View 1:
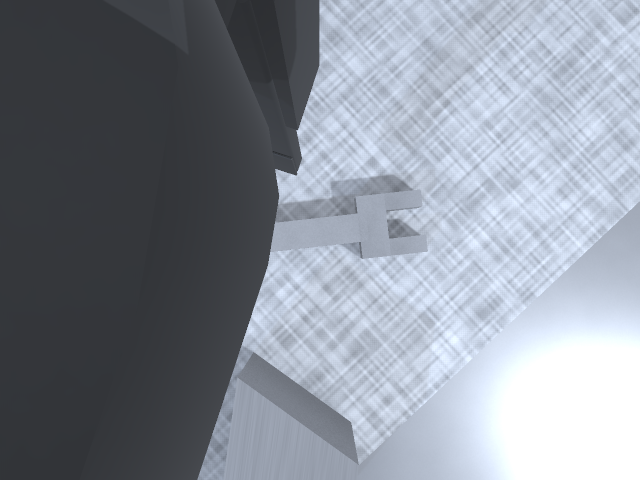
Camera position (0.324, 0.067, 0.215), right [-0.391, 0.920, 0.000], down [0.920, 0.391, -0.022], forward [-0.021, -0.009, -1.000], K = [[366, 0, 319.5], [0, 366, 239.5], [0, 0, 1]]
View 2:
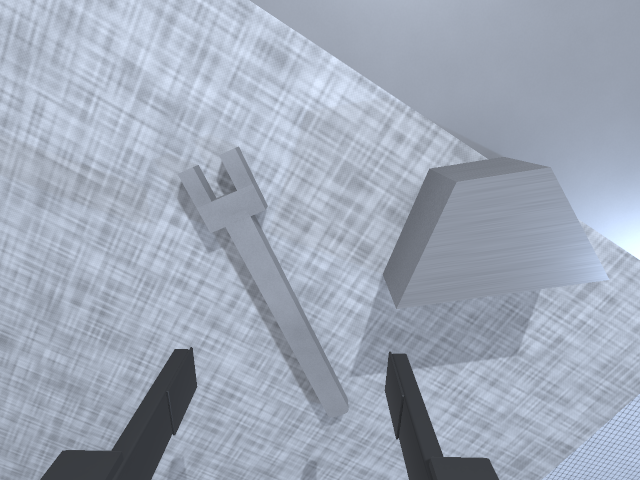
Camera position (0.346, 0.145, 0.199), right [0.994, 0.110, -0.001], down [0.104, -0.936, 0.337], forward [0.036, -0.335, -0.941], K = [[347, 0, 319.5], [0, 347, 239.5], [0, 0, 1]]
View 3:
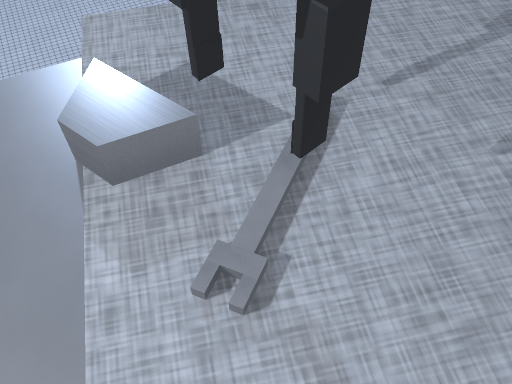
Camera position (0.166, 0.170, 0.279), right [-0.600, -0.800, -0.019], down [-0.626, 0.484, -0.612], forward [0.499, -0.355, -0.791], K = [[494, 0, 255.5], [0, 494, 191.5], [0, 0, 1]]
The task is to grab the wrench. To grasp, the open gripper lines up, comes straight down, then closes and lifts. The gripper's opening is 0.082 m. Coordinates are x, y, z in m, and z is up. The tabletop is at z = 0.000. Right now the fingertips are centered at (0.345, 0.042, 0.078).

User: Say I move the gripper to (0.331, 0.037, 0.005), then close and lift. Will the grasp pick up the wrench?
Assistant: Yes.

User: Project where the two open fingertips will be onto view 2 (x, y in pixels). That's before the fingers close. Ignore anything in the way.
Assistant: (212, 292) and (342, 294)

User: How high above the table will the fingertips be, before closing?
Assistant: 0.005 m
